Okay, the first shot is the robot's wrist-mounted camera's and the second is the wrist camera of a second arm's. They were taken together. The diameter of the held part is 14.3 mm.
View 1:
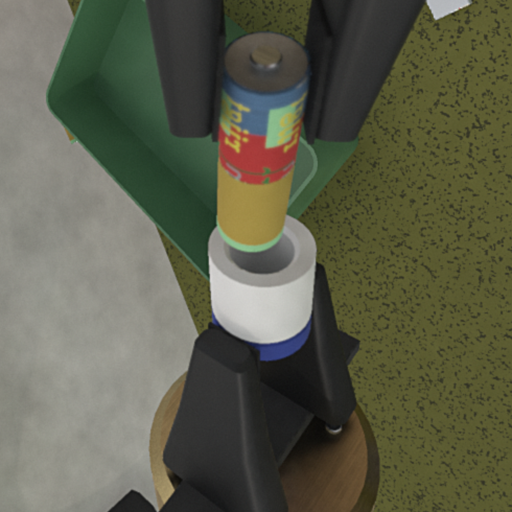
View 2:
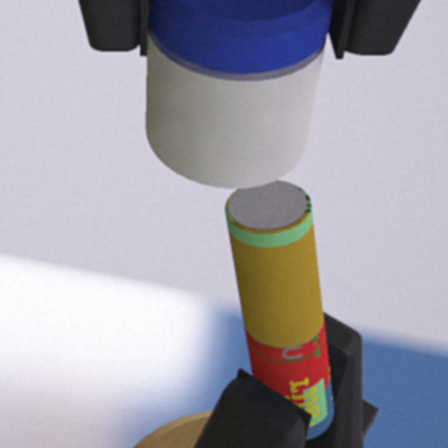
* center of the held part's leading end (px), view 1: (250, 223)
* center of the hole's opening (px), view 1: (261, 246)
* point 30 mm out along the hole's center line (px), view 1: (262, 147)
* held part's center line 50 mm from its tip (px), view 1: (265, 61)
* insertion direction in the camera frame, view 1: [0.12, 0.79, 0.60]
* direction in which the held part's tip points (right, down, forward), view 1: [0.10, 0.61, 0.79]
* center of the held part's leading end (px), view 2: (267, 203)
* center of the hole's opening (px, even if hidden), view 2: (225, 129)
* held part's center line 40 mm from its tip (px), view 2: (290, 372)
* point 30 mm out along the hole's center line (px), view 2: (213, 250)
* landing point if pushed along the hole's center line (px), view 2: (277, 138)
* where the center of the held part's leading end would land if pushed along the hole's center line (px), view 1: (250, 270)
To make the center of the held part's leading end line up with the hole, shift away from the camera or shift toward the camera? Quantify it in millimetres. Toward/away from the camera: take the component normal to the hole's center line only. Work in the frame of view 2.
away, 0.5 mm
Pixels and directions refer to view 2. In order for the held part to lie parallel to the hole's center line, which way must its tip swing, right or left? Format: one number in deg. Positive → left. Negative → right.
-13
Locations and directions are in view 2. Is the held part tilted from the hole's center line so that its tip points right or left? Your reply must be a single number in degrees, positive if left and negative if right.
13
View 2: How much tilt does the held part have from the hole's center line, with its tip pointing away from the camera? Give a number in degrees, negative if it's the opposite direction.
9
